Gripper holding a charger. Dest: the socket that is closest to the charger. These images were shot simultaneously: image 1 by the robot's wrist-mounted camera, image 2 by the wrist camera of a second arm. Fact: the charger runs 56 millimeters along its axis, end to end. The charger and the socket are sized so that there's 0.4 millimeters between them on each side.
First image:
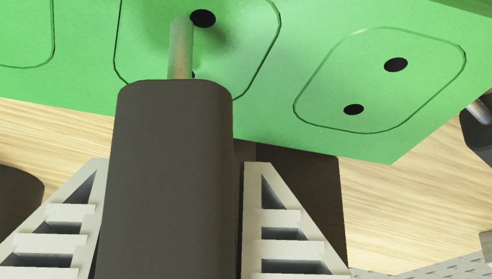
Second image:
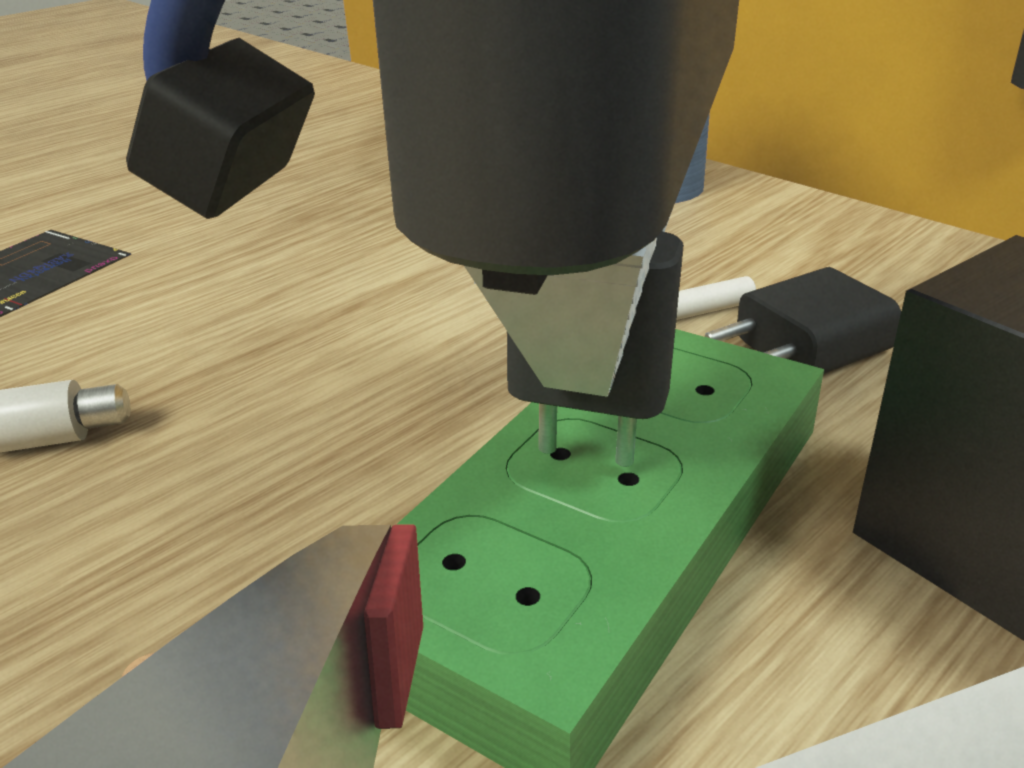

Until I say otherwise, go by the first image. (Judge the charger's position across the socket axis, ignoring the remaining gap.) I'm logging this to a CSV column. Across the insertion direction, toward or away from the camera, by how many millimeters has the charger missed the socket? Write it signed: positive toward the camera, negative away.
1.8
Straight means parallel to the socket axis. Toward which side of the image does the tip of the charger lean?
Left
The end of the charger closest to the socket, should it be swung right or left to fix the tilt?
It should be swung right.
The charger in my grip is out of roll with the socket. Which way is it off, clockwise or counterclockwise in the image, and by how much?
Counterclockwise, by 17.0°.
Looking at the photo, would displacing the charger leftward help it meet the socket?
No
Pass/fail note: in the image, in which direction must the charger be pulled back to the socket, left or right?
Right
